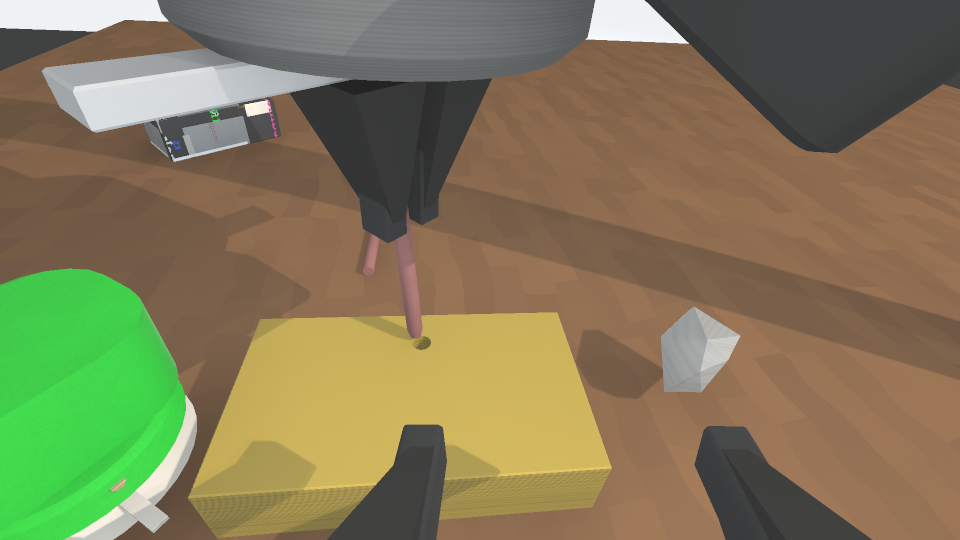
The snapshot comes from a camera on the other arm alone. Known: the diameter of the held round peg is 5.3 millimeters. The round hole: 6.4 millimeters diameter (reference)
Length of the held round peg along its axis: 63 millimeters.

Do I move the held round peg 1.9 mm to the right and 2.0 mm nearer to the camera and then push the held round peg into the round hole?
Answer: Not yet. Swing the held round peg's top 5 degrees to the right and 5 degrees nearer to the camera, pivoting on its tip. Then make that move, and slide it straight in.

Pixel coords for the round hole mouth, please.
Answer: [421, 342]

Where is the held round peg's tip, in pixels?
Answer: [415, 335]

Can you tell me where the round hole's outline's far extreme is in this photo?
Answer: [421, 335]

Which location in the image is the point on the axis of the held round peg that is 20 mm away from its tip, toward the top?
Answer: [409, 288]

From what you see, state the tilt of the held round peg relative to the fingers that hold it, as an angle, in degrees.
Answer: 6

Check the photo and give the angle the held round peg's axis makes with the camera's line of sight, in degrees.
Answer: 48

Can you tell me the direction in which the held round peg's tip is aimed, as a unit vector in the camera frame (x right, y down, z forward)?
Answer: [0.02, 0.83, 0.56]

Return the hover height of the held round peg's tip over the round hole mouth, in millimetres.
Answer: 1.8

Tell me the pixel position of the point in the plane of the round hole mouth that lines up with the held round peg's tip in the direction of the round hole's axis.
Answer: [415, 338]
